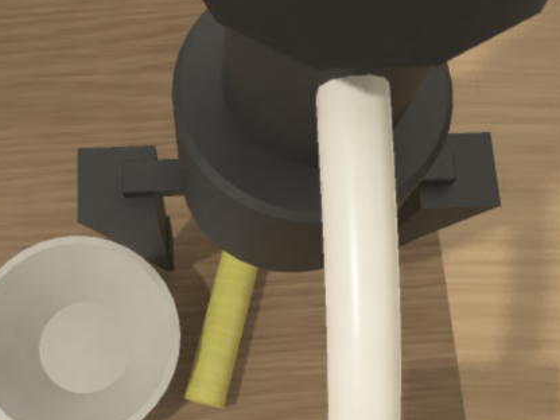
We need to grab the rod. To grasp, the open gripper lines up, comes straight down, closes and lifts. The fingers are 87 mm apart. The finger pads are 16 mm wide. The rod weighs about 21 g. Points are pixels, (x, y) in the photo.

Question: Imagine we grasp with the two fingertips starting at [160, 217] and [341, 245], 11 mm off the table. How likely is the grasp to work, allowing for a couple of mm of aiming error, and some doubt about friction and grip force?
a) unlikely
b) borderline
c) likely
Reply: b
